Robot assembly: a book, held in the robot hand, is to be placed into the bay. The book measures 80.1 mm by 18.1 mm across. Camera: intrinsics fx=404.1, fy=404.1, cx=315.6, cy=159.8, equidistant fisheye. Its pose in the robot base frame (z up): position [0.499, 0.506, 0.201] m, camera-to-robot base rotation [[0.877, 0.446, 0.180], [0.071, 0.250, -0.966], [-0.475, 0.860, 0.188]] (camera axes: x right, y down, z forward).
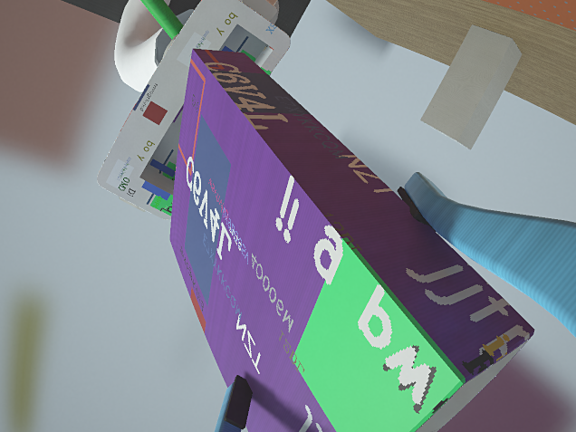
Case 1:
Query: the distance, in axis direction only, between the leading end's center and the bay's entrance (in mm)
29.2 mm
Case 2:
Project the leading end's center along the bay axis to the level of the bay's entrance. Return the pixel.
x=200, y=129
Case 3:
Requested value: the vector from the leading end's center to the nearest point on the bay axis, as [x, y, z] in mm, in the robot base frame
[-1.9, 0.8, -6.2]
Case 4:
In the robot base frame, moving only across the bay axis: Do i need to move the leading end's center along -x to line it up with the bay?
Yes
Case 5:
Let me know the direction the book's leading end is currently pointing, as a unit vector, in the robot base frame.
[-0.52, -0.85, -0.09]
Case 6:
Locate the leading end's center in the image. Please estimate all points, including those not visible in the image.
x=200, y=154
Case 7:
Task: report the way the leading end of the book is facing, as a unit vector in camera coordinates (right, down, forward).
[-0.48, -0.52, 0.71]
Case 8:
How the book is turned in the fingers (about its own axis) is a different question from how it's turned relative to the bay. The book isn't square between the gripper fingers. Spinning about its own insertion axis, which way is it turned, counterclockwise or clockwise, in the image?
counterclockwise
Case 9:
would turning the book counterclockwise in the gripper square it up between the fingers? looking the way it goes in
no
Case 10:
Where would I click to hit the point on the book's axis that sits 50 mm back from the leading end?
x=248, y=246
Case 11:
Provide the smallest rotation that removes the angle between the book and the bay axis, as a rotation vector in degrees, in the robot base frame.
[-2, 0, 17]
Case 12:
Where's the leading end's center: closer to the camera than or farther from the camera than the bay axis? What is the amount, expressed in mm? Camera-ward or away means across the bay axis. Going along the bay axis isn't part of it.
Farther, 6.5 mm
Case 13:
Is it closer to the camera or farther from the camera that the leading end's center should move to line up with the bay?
Closer
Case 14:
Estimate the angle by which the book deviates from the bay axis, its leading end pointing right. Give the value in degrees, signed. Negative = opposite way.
-15
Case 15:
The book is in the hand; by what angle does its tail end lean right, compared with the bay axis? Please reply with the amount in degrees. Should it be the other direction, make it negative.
15
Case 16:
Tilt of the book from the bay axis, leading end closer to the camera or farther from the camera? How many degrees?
Closer, 9°
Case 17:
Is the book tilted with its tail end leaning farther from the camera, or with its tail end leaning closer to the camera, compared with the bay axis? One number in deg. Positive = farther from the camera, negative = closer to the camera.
9
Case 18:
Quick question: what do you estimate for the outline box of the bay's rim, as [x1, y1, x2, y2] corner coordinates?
[139, 23, 273, 196]
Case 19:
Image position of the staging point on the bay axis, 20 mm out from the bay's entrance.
x=202, y=130
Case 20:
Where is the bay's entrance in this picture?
x=202, y=114
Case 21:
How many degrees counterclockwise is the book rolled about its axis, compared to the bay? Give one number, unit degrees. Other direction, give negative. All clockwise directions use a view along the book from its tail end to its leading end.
25
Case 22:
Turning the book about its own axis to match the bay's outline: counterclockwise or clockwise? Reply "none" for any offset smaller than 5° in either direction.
Clockwise
